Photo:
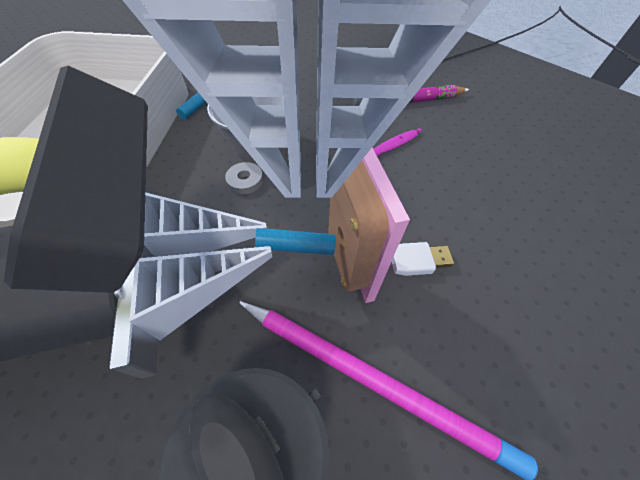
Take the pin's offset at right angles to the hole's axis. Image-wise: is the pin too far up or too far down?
Too far down
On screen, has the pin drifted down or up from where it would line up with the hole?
Down
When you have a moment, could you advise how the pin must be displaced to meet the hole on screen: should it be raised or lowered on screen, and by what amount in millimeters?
Raised, 1.8 mm
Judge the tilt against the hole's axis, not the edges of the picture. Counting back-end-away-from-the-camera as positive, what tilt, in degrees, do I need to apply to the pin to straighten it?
4.2 degrees
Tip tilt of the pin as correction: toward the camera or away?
As correction, the tip should be tilted 4.2° toward the camera.
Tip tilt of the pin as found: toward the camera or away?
As found, the tip is tilted 4.2° away from the camera.
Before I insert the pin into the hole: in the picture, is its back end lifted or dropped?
Lifted
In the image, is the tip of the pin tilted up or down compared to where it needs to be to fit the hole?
down
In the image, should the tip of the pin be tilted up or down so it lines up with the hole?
up
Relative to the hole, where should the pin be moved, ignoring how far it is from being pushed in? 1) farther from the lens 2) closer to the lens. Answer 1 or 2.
2
